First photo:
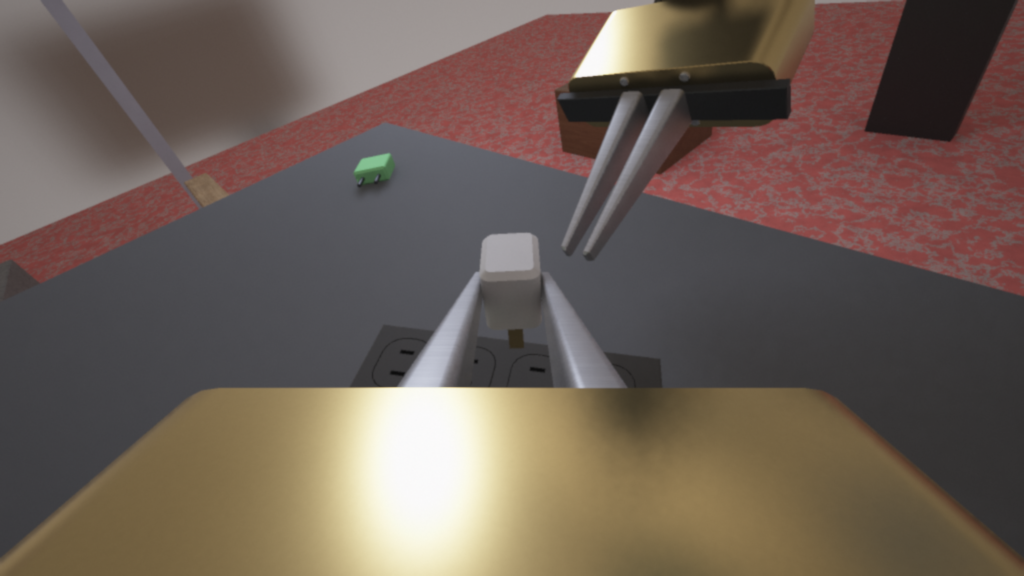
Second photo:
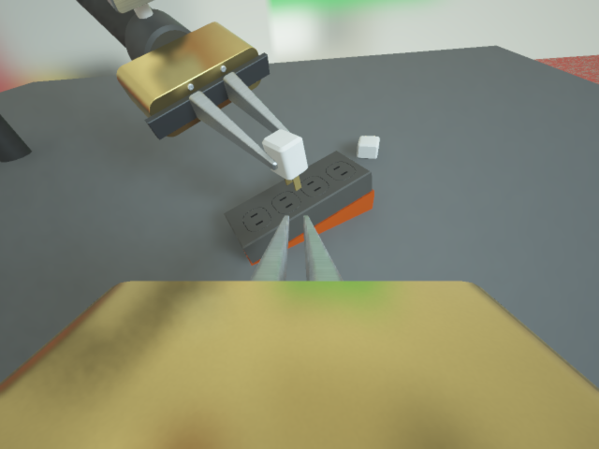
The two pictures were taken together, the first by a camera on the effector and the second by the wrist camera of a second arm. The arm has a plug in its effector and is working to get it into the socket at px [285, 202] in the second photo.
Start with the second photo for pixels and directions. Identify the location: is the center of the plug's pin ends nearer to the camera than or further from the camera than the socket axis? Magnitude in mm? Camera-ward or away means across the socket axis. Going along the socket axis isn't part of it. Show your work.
The second photo: tip at (293, 186), socket at (285, 202)
The first photo: tip at (516, 336), socket at (535, 380)
Let g be the gap along the axis, d the offset away from the second photo's camera, and s the offset to the right in the second photo
s ≈ 11.7 mm
In the second photo it looks 10.6 mm out along the axis: 0.76 g + 0.65 d - 0.02 s = 10.6
In the first photo it looks 19.0 mm out along the axis: 0.58 g - 0.74 d + 0.33 s = 19.0
Solving: g = 19.0 mm, d = -5.6 mm
Answer: Nearer, 5.6 mm

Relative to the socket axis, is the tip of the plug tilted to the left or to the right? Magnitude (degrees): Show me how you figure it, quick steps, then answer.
Tip at (293, 186)
30 mm back along its center line: (286, 157)
If it were straight, that would be at (284, 157)
The difference has a component of 1.5 px to the right
At about 1.25 px/mm, that's 1.5 / 1.25 = 1.2 mm
Its back end leans asin(1.2 / 30) = 2° that way, so its tip points to the left
Answer: Left, 2°

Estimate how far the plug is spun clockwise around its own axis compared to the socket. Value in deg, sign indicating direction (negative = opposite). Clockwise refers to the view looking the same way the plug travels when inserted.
-11

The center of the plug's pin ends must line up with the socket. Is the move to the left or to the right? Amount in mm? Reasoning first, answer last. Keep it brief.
Tip at (293, 186), socket at (285, 202)
Gap along the axis ≈ 19.0 mm
Pushed straight in, it lands at (298, 201)
Its miss has a component of 12.3 px to the right
Scale that way ≈ 1.05 px/mm
Offset = 12.3 / 1.05 = 11.7 mm
Answer: Left, 11.7 mm
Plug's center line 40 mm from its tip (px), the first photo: (510, 266)
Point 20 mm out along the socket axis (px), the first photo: (535, 352)
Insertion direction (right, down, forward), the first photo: [0.03, 0.74, 0.67]
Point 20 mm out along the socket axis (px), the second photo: (280, 186)
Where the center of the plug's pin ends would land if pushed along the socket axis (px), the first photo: (517, 363)
